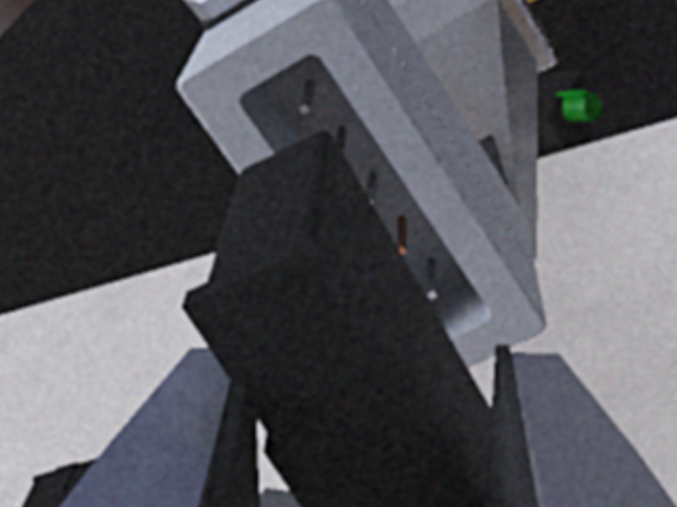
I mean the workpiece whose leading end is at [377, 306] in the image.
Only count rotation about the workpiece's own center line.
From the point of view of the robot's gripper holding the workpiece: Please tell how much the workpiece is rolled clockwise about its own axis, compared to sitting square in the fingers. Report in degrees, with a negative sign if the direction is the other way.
-28

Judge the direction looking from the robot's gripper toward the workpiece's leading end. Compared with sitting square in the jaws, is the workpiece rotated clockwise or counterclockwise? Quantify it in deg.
counterclockwise, 28 deg

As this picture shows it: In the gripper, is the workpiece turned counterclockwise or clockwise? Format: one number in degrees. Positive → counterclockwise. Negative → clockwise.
28

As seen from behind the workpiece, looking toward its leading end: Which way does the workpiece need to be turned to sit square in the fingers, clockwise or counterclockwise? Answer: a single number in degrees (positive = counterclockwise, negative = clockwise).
-28

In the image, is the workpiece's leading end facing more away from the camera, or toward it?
away
